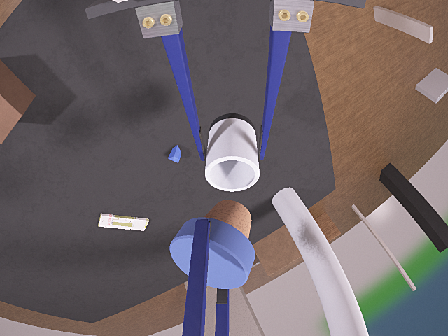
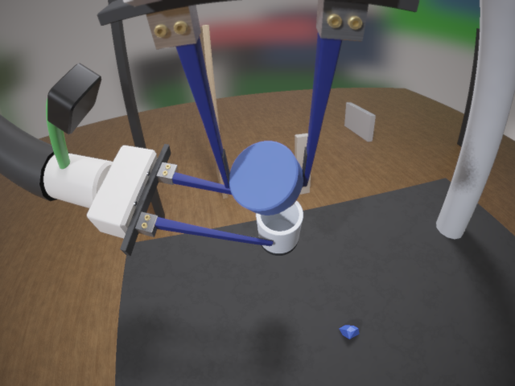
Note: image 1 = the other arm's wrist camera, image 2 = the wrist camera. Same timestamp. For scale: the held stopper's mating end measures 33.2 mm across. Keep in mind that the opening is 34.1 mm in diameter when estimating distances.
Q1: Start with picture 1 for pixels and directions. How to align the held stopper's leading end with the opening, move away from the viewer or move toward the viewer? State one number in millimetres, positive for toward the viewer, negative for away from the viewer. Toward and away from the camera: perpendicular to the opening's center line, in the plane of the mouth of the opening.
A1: 1
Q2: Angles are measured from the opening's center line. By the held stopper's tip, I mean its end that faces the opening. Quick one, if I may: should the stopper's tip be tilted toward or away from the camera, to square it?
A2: Toward
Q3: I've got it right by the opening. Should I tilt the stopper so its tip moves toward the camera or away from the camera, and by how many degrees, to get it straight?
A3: Tip toward the camera, 17°
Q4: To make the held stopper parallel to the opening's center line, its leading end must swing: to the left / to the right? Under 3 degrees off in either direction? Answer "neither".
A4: Left
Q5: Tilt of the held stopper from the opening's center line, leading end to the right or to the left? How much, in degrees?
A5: 18 degrees right
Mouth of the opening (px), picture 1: (232, 175)
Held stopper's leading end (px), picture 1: (232, 215)
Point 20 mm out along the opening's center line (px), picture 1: (232, 197)
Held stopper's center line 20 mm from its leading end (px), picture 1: (221, 236)
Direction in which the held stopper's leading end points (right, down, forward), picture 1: [0.35, -0.50, 0.79]
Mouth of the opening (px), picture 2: (279, 213)
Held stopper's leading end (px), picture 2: (282, 192)
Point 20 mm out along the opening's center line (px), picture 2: (280, 201)
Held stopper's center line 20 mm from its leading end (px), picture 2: (273, 185)
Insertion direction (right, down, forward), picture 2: [0.05, 0.55, 0.84]
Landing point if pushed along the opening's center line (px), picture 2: (281, 213)
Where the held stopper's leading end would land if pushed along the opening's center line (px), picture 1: (232, 176)
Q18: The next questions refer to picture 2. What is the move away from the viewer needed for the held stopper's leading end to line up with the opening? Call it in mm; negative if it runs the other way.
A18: 0
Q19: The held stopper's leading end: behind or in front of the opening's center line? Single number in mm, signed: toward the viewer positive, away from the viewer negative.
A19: 0
